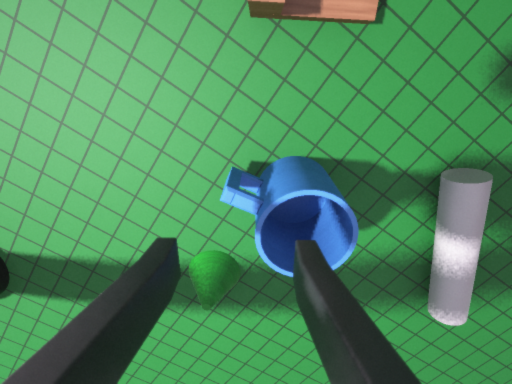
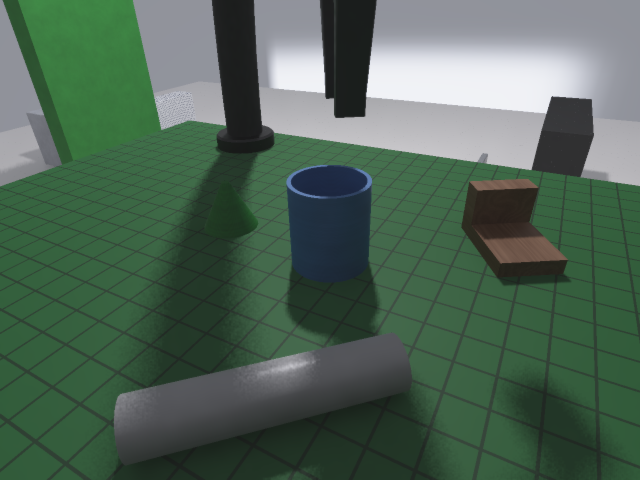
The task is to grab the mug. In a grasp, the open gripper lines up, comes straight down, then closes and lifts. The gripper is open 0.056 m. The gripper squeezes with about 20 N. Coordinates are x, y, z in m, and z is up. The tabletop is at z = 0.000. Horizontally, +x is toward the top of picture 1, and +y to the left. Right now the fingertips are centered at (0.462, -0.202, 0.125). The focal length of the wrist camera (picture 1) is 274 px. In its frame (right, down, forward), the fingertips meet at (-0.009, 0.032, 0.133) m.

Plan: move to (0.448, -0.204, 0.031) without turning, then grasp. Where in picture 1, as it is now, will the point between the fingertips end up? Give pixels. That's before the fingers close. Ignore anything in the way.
(248, 201)

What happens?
It's held firmly, and lifts cleanly.

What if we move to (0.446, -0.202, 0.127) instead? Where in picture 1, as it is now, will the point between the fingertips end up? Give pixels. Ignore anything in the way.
(237, 286)

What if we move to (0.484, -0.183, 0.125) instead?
(194, 217)

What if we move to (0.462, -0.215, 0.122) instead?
(262, 255)

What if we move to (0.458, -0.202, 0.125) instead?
(236, 264)
